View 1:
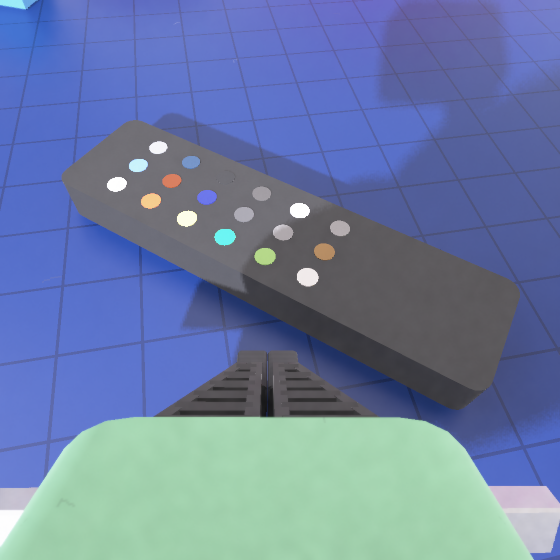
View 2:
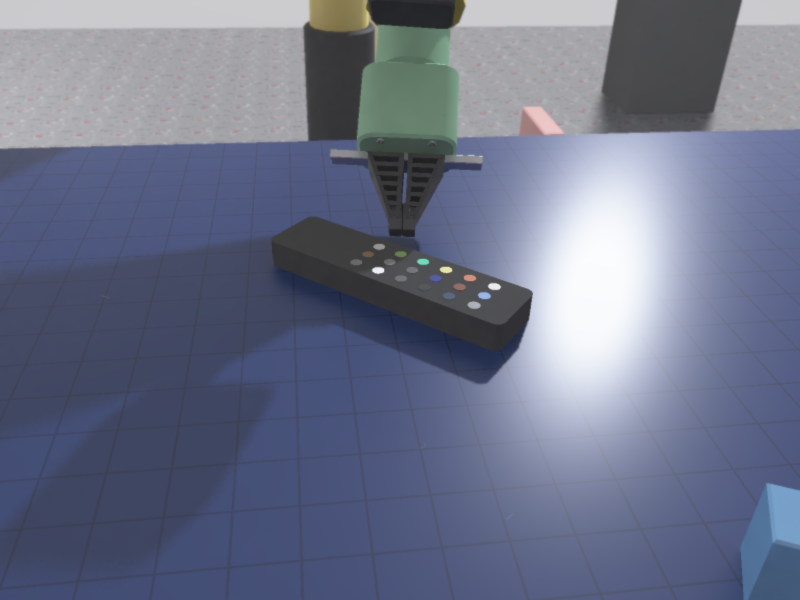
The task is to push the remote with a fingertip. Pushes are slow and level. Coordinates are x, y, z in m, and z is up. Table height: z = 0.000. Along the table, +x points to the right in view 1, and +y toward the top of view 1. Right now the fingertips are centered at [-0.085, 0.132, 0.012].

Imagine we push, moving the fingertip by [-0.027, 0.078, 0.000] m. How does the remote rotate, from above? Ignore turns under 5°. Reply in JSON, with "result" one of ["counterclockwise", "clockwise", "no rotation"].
{"result": "clockwise"}
